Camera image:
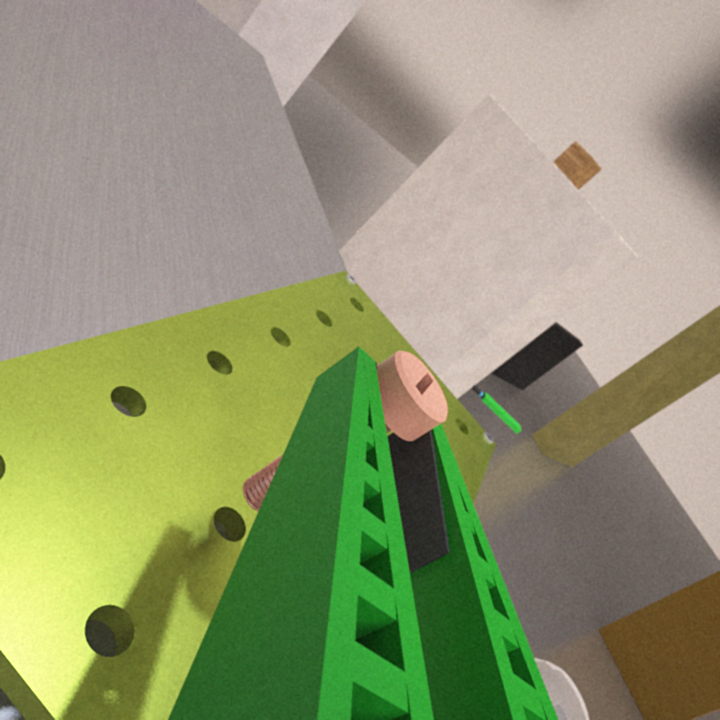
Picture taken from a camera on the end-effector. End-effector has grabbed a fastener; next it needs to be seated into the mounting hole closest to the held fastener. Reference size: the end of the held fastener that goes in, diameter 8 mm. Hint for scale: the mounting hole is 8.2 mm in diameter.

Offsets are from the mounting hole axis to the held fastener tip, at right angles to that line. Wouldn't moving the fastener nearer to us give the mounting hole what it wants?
Yes
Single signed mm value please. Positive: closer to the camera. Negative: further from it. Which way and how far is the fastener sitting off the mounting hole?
-1.6
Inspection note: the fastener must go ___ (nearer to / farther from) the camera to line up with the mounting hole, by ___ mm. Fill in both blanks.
Nearer to, 1.6 mm
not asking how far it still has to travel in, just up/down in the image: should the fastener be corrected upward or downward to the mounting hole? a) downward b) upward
a
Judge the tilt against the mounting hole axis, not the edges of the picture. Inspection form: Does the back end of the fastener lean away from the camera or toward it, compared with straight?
The back end leans 3° away from the camera.
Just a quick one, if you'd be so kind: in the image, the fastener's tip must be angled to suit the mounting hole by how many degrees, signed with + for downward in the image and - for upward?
+6°
